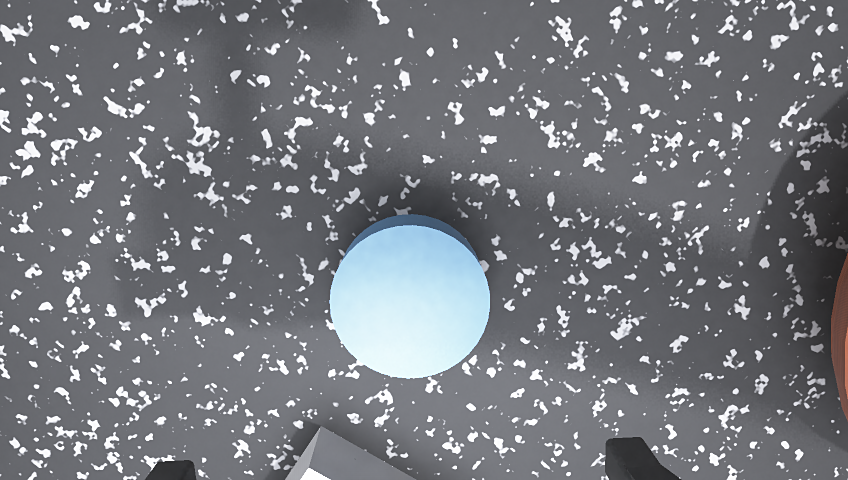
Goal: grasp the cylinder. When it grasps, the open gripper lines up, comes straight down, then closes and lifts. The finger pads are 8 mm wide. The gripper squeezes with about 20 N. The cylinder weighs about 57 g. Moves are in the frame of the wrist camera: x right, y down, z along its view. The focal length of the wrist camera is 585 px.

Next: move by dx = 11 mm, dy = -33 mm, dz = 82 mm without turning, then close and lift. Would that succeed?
Yes.

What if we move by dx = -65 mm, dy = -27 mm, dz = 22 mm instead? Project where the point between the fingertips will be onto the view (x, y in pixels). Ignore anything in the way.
(180, 345)

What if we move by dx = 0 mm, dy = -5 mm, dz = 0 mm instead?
(401, 448)

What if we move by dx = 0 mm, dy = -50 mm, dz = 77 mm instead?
(409, 258)
